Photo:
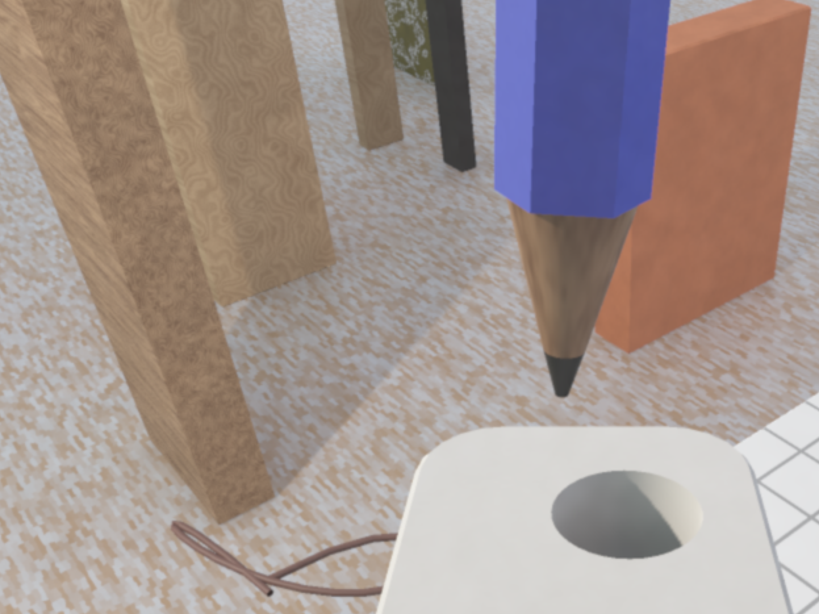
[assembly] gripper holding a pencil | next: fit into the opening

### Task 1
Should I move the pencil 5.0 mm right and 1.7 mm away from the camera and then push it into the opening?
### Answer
No. Tilt the pencil's back end 3° left, pivoting on its leading end. Then make that move, and slide it straight in.
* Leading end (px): (561, 394)
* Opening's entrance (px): (626, 511)
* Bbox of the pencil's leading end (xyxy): [554, 391, 568, 397]
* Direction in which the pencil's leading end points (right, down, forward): [-0.06, 0.85, 0.53]
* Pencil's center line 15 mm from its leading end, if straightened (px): (558, 188)
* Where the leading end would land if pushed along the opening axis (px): (563, 523)
